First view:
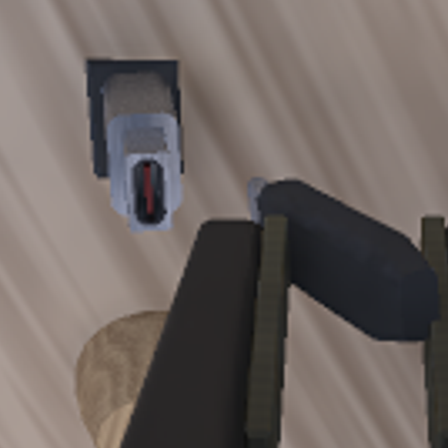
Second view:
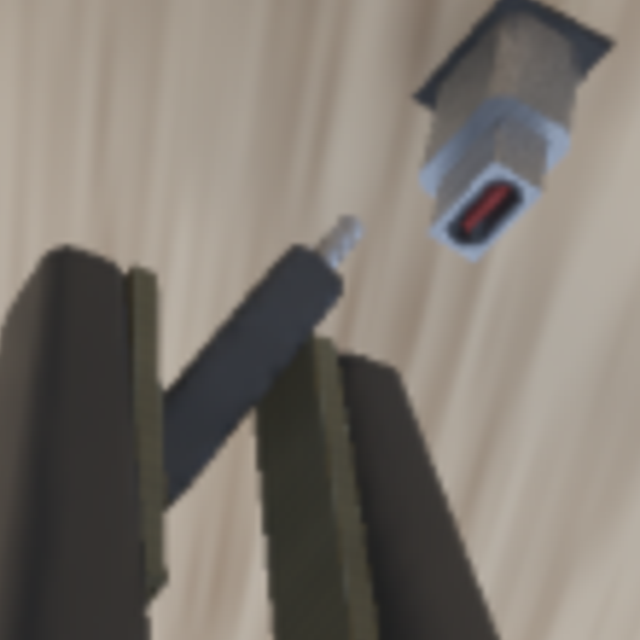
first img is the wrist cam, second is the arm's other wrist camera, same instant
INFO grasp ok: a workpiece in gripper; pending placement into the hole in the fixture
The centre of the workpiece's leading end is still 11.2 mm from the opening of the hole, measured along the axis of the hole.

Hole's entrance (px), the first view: [149, 192]
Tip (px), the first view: [258, 208]
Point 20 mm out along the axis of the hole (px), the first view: [162, 273]
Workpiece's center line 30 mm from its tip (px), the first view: [381, 283]
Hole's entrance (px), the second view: [484, 213]
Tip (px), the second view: [339, 239]
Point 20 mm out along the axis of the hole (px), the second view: [458, 363]
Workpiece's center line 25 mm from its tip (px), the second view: [187, 424]
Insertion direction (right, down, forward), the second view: [0.20, -0.51, 0.83]
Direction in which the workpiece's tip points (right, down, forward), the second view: [0.51, -0.47, 0.72]
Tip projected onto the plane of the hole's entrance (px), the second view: [360, 162]
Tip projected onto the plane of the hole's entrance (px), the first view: [244, 167]
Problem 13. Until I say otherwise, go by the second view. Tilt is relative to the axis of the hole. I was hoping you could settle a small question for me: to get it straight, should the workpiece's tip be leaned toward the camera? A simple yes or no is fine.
No
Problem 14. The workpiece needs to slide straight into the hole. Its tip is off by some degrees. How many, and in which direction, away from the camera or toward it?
4.1 degrees, toward the camera.
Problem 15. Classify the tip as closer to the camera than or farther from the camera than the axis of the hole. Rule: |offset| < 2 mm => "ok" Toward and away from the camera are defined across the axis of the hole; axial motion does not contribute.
Closer
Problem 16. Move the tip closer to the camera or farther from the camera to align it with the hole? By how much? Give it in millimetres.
Farther, 2.7 mm
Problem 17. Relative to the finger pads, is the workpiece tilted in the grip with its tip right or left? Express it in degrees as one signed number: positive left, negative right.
-28.5
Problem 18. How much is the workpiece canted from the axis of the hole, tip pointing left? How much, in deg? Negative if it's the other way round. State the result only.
-18.8
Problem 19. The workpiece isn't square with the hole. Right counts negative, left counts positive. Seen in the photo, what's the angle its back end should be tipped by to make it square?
-18.8°
